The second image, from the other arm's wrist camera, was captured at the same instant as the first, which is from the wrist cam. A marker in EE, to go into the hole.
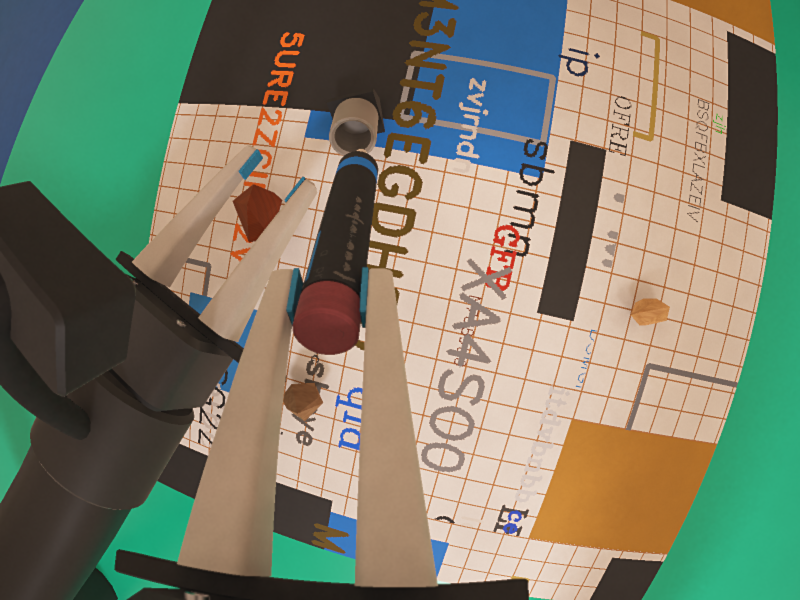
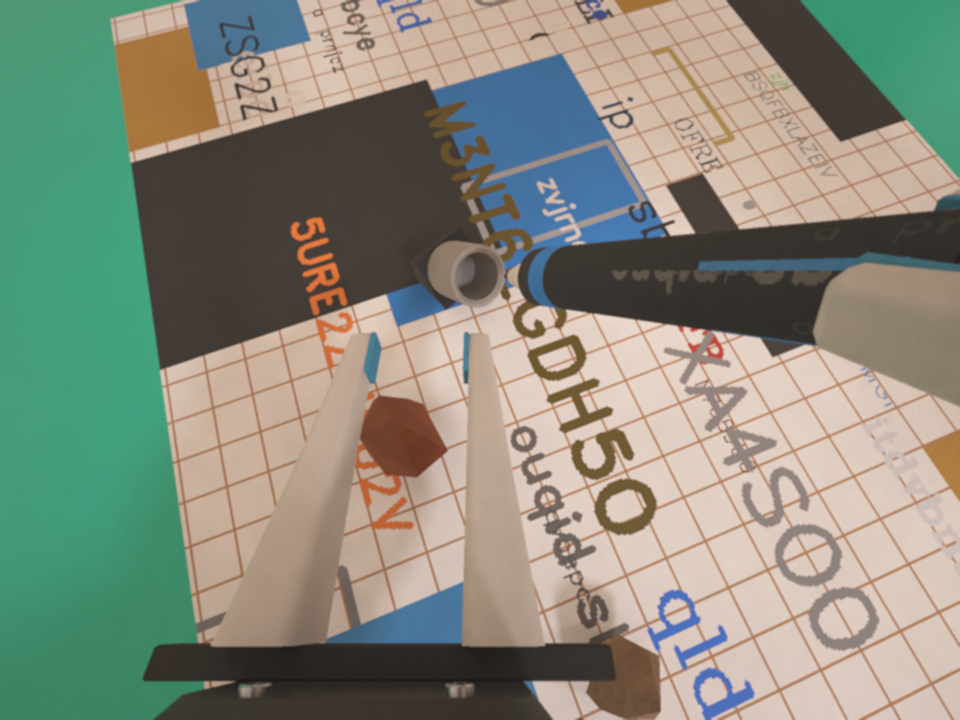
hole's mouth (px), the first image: (352, 138)
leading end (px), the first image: (362, 149)
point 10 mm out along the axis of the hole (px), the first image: (350, 147)
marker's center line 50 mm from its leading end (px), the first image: (352, 195)
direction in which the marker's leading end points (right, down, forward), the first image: [0.01, -0.67, 0.74]
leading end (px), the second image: (505, 276)
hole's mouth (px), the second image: (479, 277)
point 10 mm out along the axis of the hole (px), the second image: (491, 280)
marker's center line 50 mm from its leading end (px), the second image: (594, 278)
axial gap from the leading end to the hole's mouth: 10.9 mm
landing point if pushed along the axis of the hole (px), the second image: (491, 272)
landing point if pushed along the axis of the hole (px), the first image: (363, 138)

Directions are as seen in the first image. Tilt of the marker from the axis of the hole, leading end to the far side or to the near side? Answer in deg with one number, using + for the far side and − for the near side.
8

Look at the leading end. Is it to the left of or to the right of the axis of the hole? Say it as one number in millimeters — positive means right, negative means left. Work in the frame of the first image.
5.9

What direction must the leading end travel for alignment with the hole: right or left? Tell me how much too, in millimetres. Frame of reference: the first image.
left, 5.9 mm

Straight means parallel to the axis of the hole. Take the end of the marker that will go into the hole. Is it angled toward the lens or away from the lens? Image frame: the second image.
Away from the lens
